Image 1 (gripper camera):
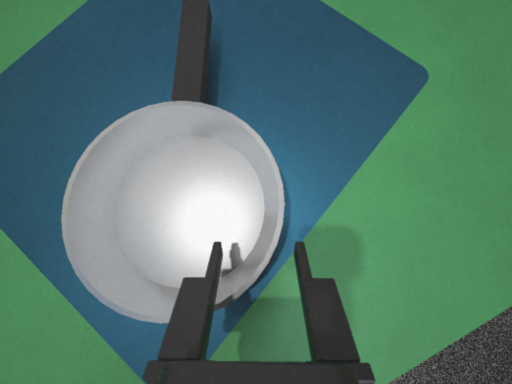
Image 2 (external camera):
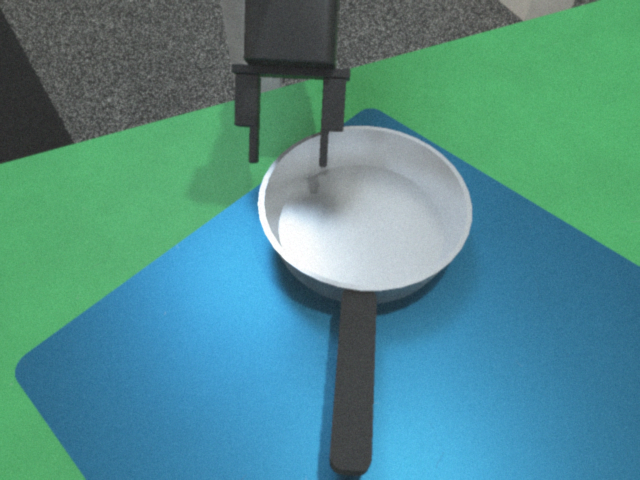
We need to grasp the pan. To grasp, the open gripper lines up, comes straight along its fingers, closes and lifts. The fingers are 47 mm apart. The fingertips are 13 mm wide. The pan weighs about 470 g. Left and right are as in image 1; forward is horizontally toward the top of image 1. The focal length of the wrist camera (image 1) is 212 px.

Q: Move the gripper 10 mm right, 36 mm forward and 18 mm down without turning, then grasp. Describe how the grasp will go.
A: It swings in the fingers, since they grip too far from its center of mass.
